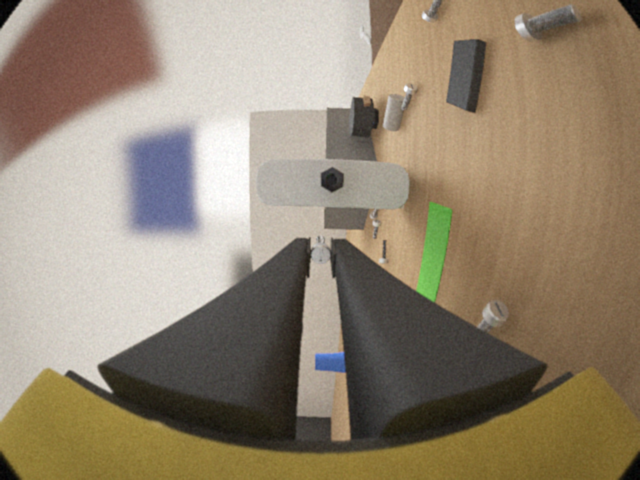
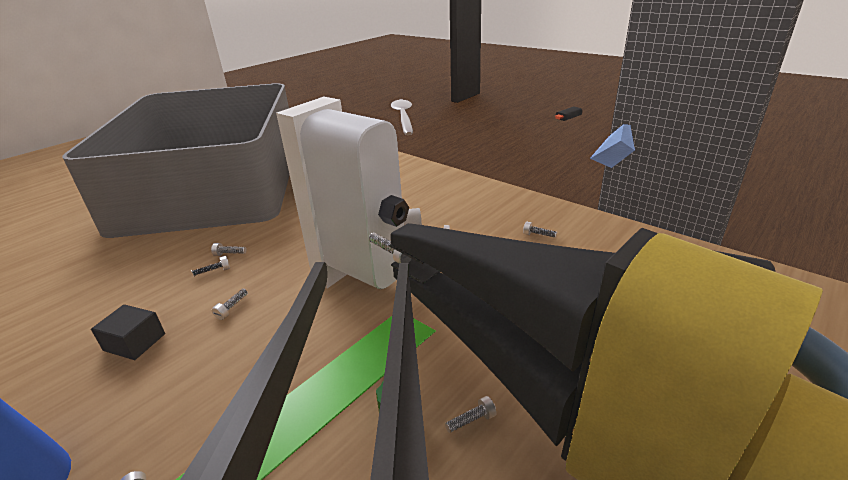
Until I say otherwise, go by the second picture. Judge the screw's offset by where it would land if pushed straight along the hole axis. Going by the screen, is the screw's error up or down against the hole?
The error is down on the screen.

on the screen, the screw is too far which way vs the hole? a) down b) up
a

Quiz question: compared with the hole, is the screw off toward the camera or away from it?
Toward it

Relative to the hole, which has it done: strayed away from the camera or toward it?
toward

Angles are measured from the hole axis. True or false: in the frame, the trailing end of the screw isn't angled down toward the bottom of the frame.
False

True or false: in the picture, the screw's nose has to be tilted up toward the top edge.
False

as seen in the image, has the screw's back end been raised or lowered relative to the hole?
it's been lowered.
